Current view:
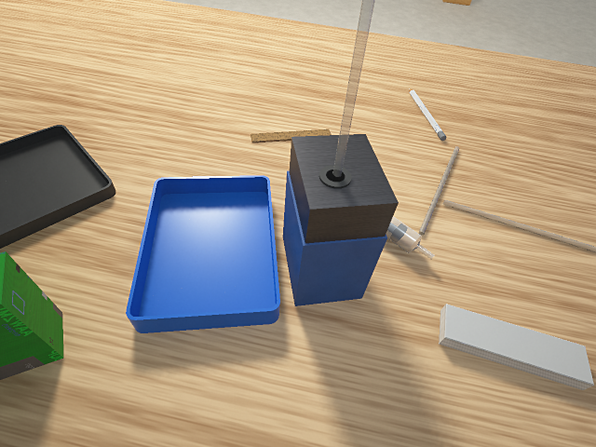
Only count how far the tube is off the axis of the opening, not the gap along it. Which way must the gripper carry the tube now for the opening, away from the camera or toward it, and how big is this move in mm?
Toward the camera, 1.6 mm.

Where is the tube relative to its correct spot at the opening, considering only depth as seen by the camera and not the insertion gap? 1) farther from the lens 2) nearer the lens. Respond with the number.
1
